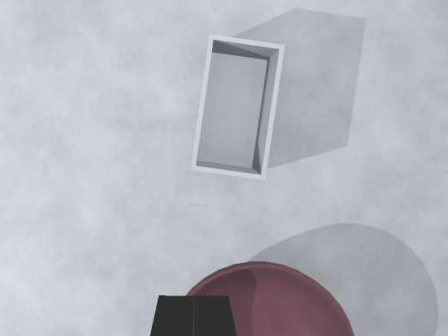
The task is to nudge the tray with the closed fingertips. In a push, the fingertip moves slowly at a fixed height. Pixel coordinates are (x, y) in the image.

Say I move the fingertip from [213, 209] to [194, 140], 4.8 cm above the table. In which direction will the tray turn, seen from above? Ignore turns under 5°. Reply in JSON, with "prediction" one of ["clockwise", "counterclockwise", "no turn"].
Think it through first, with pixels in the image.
In the image, it goes mostly up.
The center of mass is at [233, 109].
The push's line passes left of the center of mass.
Pushing up, left of the center of mass, turns it clockwise.
Answer: {"prediction": "clockwise"}
